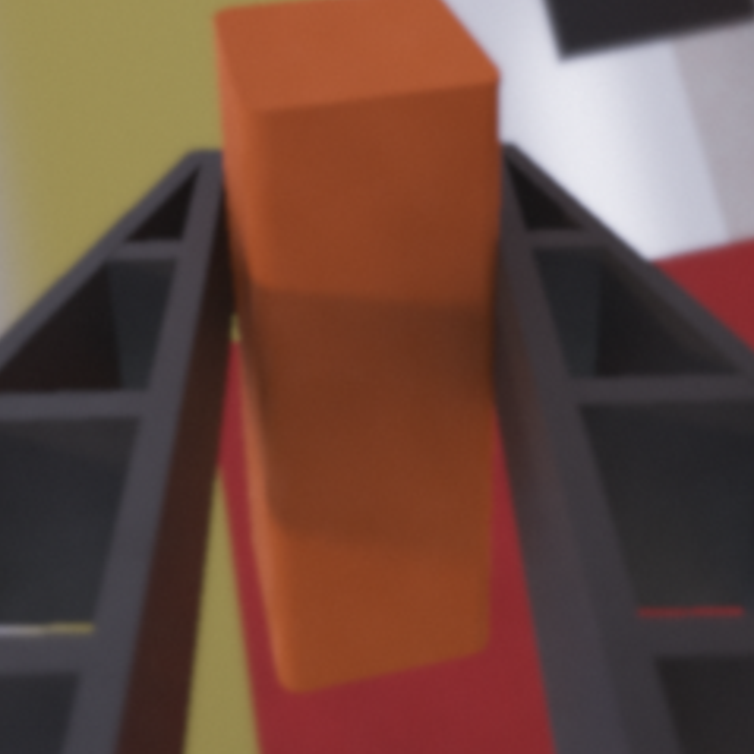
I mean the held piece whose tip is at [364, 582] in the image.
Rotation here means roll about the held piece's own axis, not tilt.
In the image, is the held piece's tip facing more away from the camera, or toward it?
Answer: away

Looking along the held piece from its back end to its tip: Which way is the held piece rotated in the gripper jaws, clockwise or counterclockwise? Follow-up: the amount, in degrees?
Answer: counterclockwise, 12 degrees
